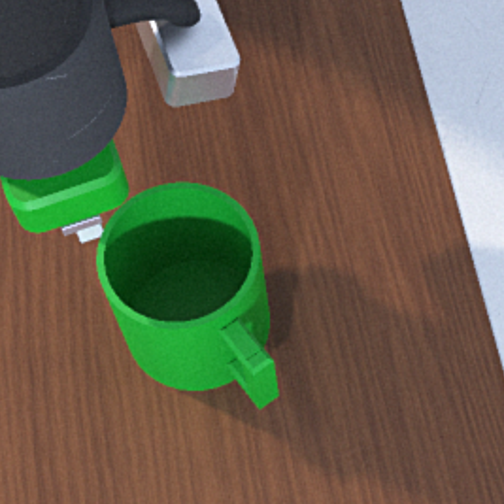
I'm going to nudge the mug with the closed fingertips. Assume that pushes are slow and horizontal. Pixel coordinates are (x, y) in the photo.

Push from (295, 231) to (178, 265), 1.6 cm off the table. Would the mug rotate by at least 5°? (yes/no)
yes
